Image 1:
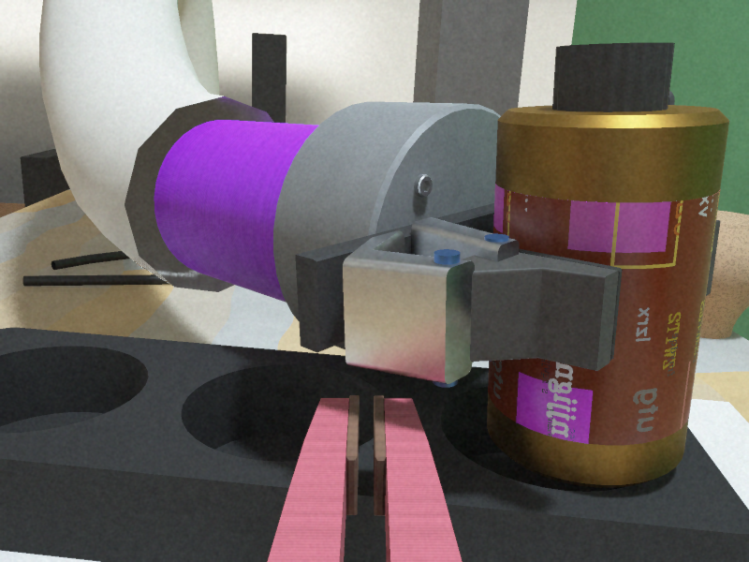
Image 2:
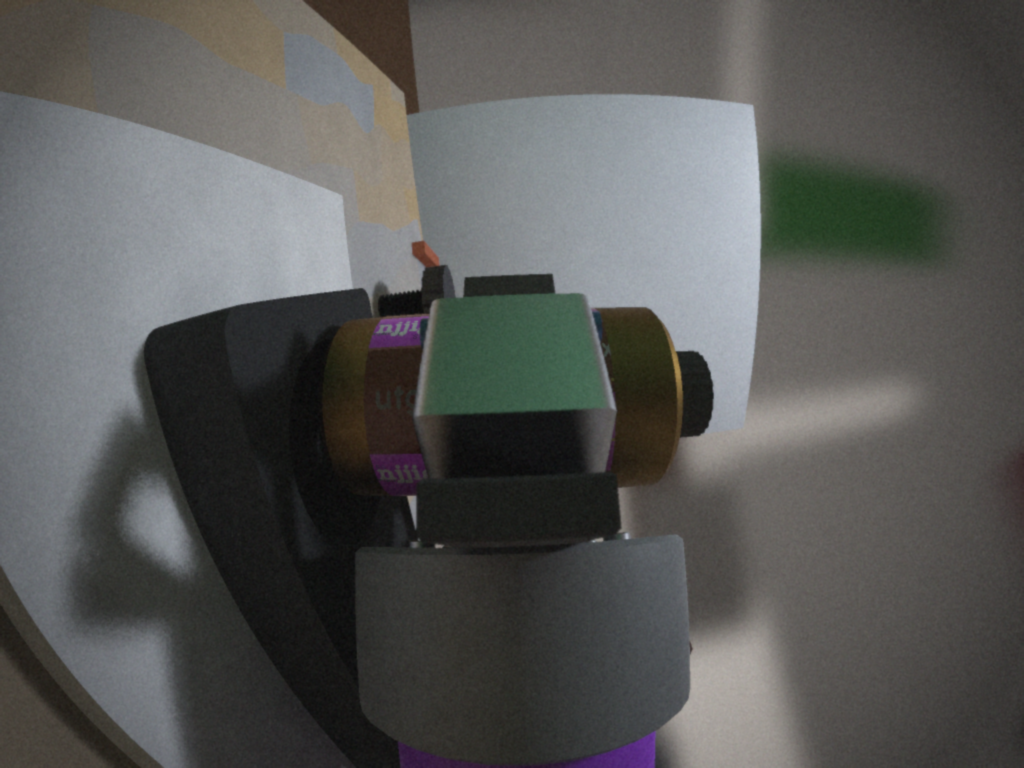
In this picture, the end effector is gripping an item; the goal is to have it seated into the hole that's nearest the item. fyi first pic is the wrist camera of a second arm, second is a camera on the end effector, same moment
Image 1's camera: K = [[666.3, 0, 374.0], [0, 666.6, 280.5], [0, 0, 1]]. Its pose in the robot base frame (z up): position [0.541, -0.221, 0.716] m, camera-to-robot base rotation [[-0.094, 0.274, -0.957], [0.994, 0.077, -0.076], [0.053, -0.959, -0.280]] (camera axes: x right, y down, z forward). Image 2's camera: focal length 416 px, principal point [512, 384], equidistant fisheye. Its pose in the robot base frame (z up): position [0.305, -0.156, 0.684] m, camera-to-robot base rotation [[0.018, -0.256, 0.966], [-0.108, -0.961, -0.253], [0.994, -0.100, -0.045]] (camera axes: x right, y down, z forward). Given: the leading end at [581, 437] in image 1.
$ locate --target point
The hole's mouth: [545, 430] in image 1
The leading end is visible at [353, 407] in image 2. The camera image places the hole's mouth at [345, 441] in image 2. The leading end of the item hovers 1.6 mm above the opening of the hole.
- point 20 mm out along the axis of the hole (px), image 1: [556, 353]
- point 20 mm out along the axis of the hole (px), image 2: [422, 436]
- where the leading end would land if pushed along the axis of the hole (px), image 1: [580, 443]
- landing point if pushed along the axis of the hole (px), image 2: [347, 407]

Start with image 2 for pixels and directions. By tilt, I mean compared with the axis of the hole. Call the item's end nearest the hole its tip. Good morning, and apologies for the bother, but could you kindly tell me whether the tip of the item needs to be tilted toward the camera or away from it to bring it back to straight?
Away

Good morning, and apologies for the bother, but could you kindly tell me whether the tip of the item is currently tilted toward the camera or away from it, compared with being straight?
Toward
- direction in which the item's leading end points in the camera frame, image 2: [-1.00, 0.04, 0.00]

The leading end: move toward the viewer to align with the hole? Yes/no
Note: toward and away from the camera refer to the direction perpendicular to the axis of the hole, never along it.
yes

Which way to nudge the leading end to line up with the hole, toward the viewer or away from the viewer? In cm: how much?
0.3 cm toward
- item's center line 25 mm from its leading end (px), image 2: [450, 404]
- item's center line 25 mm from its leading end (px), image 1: [589, 337]

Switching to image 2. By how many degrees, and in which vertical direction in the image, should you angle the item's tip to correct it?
3° down

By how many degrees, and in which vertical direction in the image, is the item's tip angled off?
3° up

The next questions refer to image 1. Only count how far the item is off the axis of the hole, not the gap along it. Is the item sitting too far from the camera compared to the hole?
No

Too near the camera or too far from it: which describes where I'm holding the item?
Too near the camera.
